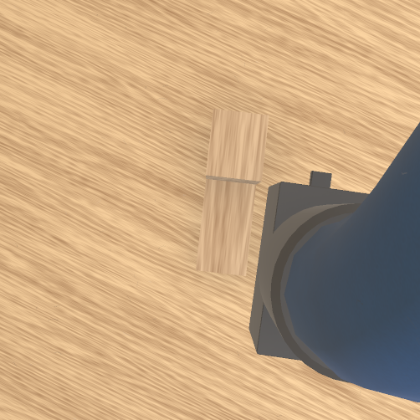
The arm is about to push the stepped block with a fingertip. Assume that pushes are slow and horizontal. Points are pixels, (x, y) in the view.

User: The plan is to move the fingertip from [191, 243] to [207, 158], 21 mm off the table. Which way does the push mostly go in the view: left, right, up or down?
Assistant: up

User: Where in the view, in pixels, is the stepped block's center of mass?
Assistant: [233, 169]

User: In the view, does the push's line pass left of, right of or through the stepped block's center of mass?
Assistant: Left of it

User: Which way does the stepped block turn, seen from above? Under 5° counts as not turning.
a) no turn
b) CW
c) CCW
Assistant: b
